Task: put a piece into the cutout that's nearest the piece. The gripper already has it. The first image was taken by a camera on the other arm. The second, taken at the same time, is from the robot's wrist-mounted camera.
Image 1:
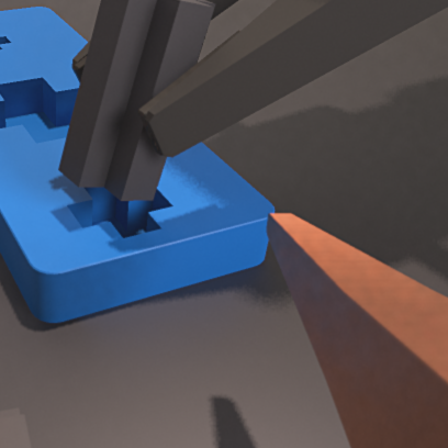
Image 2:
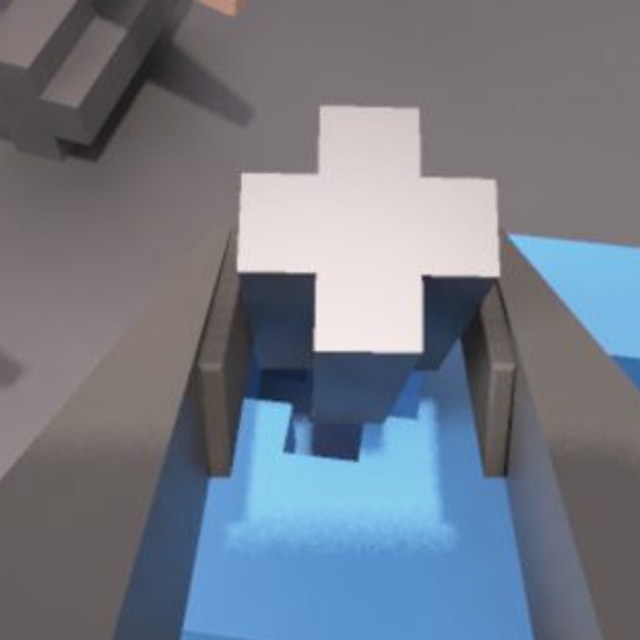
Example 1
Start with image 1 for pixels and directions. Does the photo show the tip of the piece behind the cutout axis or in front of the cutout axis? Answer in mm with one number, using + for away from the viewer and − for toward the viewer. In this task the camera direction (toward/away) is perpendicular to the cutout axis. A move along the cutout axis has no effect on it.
0.5

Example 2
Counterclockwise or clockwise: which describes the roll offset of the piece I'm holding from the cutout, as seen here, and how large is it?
Counterclockwise, 8°.

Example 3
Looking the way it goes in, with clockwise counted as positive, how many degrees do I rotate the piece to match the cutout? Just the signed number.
+8

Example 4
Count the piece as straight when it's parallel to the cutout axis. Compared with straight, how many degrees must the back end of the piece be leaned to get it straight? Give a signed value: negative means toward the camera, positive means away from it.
-12°

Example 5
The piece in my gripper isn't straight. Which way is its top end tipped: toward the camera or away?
Away from the camera.

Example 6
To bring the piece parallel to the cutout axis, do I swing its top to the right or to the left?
left

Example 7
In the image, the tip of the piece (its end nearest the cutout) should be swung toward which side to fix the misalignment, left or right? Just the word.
right
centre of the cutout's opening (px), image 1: x=120, y=205
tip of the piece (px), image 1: x=108, y=178
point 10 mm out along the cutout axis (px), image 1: x=121, y=173
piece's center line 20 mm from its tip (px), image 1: x=130, y=104
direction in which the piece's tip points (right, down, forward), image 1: [-0.24, 0.89, 0.39]
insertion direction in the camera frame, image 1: [-0.01, 0.82, 0.58]
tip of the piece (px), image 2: x=349, y=334
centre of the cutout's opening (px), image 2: x=334, y=376
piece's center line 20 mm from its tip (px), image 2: x=355, y=298
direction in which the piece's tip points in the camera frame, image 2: [-0.05, 0.32, 0.95]
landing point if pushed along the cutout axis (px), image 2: x=349, y=361
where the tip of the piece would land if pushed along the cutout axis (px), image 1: x=107, y=204
